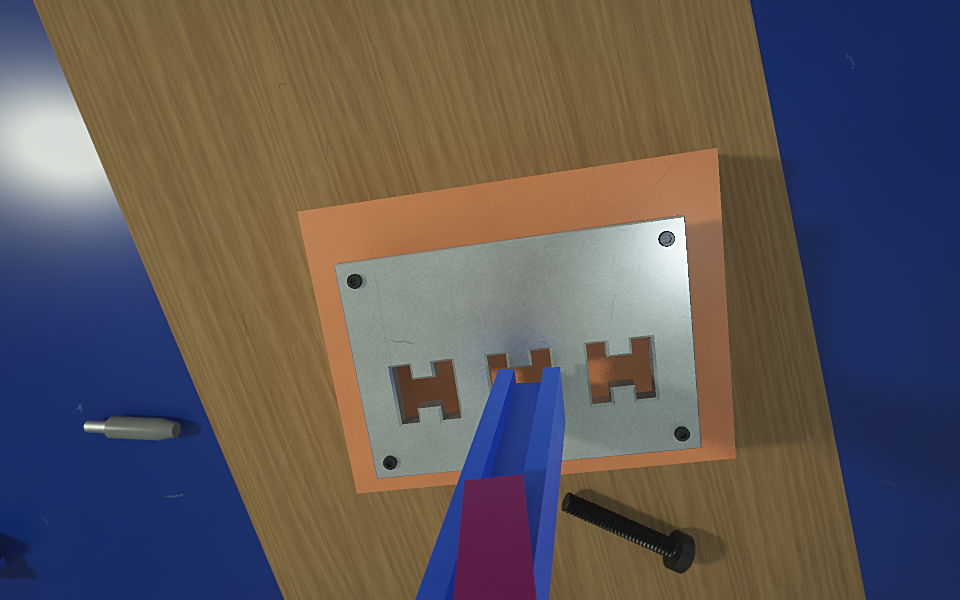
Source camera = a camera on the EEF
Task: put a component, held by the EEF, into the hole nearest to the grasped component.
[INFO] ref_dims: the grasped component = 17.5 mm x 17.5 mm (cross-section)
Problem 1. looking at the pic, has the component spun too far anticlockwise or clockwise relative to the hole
clockwise

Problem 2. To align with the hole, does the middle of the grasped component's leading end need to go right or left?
Left

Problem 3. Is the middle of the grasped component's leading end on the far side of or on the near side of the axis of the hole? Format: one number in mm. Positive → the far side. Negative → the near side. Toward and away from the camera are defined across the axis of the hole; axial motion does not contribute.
+1.6

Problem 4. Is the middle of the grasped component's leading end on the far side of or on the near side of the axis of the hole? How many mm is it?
1.6 mm to the far side

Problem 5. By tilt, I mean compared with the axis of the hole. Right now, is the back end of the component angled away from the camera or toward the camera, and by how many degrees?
Away from the camera, 8 degrees

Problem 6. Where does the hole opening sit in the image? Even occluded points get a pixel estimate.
(522, 383)

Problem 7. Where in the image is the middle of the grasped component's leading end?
(532, 395)

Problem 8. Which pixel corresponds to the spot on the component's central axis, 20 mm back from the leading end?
(523, 434)

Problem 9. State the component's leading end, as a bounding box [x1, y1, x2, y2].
[499, 367, 564, 422]

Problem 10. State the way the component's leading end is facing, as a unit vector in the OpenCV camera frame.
[0.19, -0.34, 0.92]

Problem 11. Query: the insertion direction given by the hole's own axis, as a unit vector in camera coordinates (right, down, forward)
[0.08, -0.21, 0.97]

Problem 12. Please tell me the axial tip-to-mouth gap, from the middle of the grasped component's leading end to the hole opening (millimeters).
6.0

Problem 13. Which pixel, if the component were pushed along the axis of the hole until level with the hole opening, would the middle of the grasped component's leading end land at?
(532, 388)
